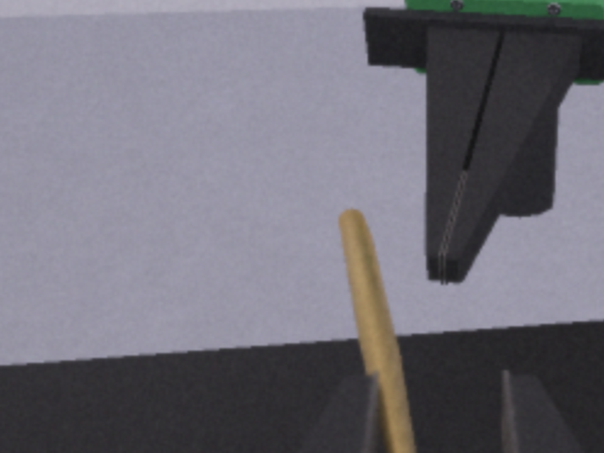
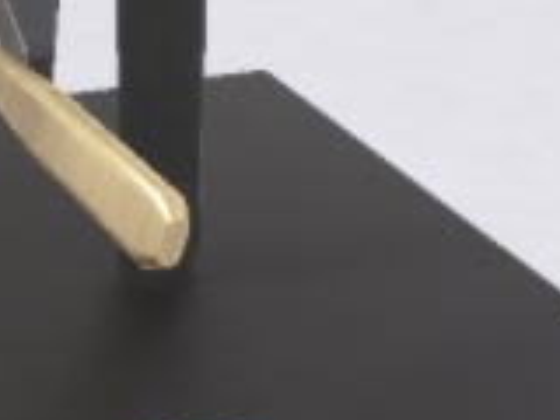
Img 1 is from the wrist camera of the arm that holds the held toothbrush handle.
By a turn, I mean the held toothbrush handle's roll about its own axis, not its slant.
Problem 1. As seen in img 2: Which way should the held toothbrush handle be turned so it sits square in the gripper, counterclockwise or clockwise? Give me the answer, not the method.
counterclockwise

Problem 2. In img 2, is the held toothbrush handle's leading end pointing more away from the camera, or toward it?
toward

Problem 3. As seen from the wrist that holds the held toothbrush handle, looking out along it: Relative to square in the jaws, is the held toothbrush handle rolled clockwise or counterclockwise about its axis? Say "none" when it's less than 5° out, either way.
counterclockwise

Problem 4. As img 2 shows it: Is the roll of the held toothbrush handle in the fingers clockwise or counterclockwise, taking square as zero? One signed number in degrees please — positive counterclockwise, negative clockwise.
-19

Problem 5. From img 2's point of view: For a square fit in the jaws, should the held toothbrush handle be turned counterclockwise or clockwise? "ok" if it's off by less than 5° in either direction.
counterclockwise
